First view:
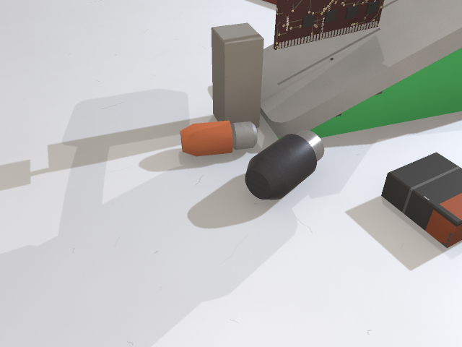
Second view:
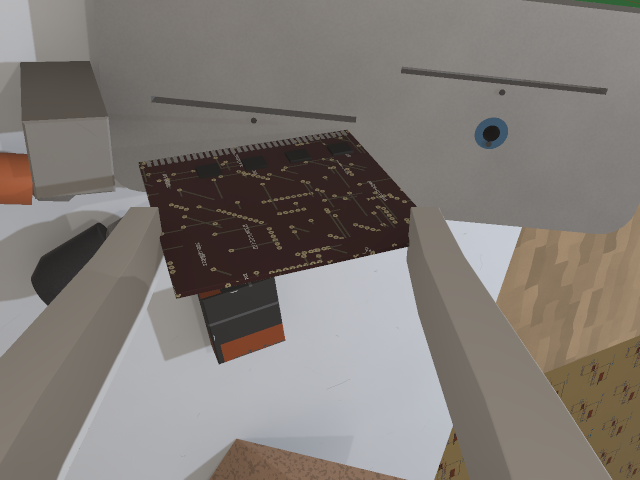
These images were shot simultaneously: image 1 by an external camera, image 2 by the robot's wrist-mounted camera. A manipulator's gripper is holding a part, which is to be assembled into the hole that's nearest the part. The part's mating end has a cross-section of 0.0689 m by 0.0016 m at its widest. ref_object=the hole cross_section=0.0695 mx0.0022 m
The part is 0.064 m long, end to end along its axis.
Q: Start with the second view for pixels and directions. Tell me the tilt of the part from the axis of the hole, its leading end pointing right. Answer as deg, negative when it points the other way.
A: -22
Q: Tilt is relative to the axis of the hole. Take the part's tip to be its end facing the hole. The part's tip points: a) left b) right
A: a
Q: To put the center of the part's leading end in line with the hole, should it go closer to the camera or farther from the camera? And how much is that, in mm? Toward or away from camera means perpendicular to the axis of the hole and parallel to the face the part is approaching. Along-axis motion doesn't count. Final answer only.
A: 6.7 mm closer
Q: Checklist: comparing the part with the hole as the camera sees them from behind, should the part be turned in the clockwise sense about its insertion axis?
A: Yes
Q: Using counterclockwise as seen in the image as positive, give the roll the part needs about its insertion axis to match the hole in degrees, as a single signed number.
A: -6
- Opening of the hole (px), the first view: (328, 56)
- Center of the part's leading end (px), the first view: (327, 37)
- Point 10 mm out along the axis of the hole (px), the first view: (325, 42)
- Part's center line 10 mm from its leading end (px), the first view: (330, 20)
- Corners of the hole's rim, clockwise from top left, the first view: (278, 83), (377, 28), (379, 29), (279, 84)
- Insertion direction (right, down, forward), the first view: [0.36, 0.65, 0.67]
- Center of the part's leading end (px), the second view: (248, 147)
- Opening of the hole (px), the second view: (254, 109)
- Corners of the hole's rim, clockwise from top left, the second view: (153, 96), (354, 116), (353, 122), (153, 102)
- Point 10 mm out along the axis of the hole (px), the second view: (251, 119)
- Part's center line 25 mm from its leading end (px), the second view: (270, 185)
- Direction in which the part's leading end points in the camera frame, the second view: [-0.36, -0.57, 0.74]
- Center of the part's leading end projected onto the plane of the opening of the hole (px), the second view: (253, 128)
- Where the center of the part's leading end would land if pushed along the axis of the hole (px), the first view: (334, 61)
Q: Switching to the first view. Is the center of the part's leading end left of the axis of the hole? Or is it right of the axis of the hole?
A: Right
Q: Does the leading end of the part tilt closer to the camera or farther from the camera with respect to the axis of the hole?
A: Closer
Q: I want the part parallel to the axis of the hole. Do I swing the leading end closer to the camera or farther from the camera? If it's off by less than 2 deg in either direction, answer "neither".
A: Farther
